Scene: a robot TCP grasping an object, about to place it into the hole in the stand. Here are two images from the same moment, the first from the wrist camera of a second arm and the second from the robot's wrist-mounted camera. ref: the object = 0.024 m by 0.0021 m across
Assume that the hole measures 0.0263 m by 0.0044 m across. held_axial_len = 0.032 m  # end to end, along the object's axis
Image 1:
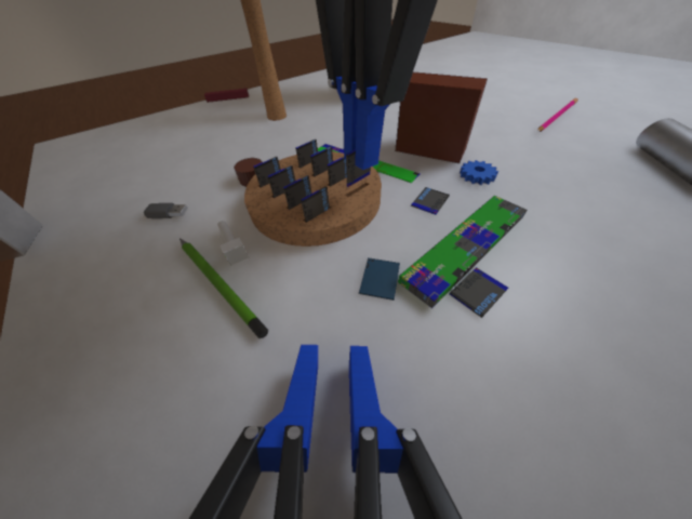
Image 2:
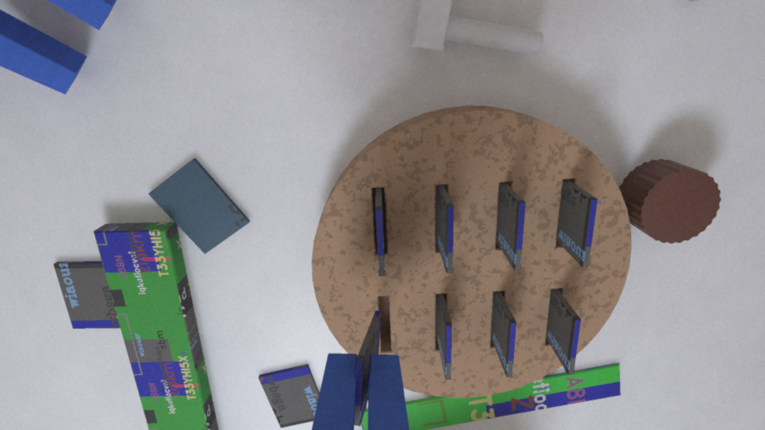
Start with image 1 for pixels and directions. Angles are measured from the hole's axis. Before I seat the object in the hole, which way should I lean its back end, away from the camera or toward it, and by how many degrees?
Away from the camera, by 11 degrees.

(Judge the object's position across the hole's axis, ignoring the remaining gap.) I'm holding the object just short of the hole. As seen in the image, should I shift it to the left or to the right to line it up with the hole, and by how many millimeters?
To the left, 1.2 mm

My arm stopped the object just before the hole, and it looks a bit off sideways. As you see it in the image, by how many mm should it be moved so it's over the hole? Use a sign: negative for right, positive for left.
+1.2 mm

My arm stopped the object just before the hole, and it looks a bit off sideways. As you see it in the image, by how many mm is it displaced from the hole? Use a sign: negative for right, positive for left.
-1.2 mm

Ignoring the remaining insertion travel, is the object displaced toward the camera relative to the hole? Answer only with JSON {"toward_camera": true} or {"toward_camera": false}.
{"toward_camera": true}

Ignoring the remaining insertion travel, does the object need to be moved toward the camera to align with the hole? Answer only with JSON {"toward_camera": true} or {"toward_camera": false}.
{"toward_camera": false}

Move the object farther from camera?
Yes

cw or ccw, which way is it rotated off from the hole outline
cw
